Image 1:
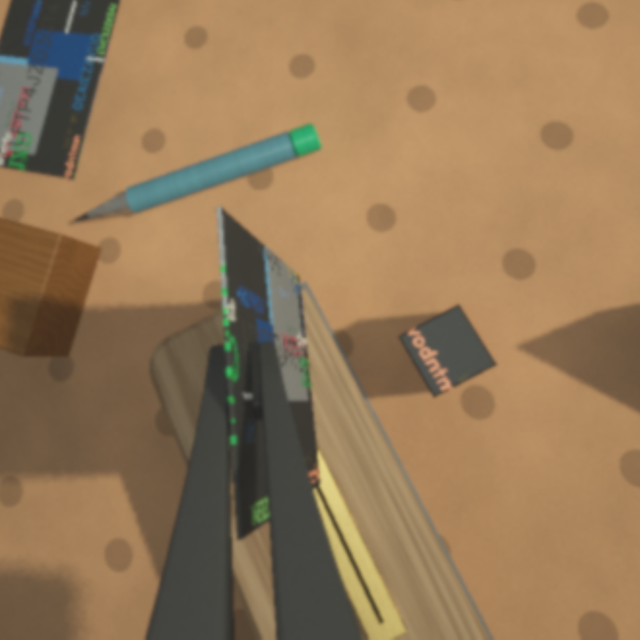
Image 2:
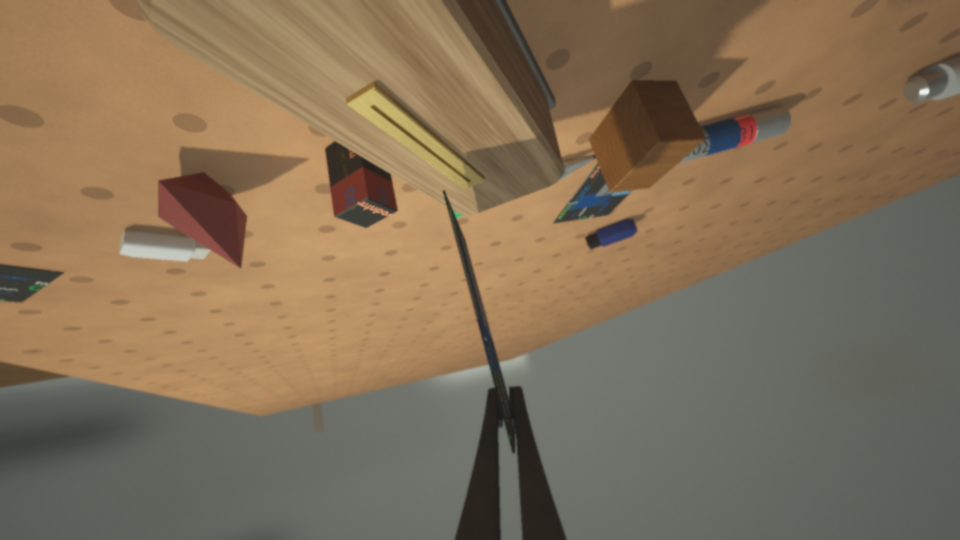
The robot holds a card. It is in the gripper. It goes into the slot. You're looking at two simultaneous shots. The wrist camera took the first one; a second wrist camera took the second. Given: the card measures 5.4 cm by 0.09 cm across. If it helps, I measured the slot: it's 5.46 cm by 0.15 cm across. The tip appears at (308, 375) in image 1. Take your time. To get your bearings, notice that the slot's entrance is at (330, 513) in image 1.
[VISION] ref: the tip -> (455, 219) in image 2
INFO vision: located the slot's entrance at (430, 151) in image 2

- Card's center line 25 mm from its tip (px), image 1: (292, 372)
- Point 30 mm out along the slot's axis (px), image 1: (325, 533)
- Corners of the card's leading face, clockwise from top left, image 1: (297, 281), (300, 281), (320, 478), (317, 478)
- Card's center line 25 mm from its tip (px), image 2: (471, 275)
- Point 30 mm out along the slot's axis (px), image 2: (442, 234)
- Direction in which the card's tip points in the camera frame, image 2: [-0.26, -0.93, 0.26]
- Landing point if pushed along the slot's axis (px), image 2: (452, 197)
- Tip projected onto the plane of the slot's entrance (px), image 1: (310, 375)
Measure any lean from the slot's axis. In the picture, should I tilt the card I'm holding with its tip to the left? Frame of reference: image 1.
Yes
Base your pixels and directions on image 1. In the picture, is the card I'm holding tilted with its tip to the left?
No
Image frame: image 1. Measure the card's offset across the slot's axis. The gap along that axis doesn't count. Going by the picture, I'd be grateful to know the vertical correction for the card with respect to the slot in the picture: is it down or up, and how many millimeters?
Down, 35.1 mm
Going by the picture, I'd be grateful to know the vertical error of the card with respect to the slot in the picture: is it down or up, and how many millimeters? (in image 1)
Up, 35.1 mm
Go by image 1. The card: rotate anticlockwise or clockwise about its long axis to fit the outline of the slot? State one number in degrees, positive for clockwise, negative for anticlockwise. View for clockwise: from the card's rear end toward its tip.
-22
